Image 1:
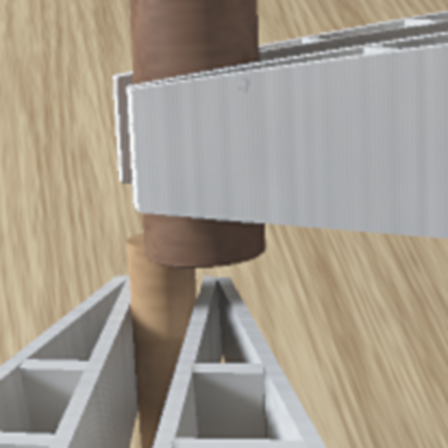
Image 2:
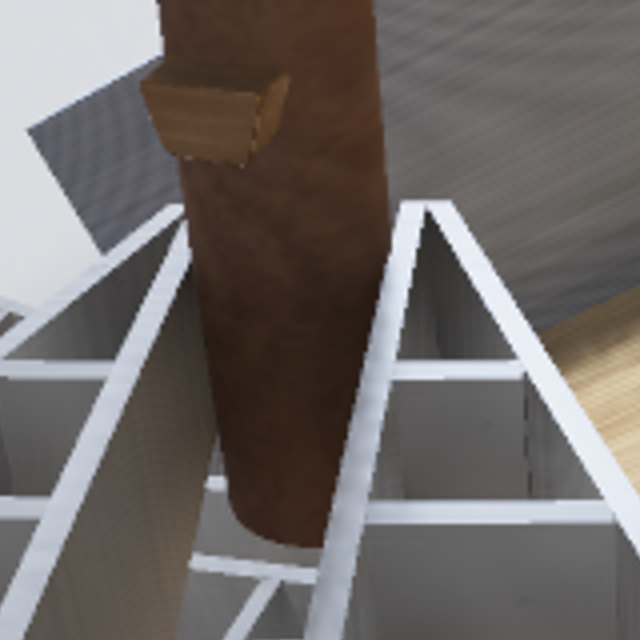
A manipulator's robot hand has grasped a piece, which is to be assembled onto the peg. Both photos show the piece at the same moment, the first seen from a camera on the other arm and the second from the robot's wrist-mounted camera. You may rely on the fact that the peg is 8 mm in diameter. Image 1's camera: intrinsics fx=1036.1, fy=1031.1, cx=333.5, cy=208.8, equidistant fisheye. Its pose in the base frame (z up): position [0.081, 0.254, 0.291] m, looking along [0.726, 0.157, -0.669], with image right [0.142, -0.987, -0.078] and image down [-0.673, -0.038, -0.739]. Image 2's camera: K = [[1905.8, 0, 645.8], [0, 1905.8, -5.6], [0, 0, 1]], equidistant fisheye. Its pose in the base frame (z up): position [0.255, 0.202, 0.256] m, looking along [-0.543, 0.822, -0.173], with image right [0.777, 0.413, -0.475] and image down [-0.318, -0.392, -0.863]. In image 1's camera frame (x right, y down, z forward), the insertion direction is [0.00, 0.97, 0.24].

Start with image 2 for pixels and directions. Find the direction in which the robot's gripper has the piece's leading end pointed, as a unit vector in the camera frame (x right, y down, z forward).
[0.01, 0.92, 0.40]

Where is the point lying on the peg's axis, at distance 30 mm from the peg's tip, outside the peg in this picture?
(459, 104)

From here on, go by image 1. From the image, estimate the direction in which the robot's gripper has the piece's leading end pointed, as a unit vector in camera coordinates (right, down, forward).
[0.03, 0.98, 0.21]

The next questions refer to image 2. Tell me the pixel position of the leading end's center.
(321, 491)

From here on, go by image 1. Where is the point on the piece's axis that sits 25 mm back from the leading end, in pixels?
(194, 19)

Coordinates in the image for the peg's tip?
(160, 239)

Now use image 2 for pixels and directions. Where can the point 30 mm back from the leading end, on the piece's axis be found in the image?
(276, 113)

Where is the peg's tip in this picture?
(497, 473)

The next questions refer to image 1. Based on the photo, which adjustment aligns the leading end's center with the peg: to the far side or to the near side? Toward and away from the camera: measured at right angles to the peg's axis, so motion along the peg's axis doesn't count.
far side

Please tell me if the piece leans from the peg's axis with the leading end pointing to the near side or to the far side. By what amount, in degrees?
near side, 2°

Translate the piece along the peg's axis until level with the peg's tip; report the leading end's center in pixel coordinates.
(206, 266)

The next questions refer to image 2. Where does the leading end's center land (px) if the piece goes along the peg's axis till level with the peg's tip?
(323, 507)

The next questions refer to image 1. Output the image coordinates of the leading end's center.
(205, 253)

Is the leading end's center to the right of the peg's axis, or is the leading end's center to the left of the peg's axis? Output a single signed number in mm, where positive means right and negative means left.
5.0

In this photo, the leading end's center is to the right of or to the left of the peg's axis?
right
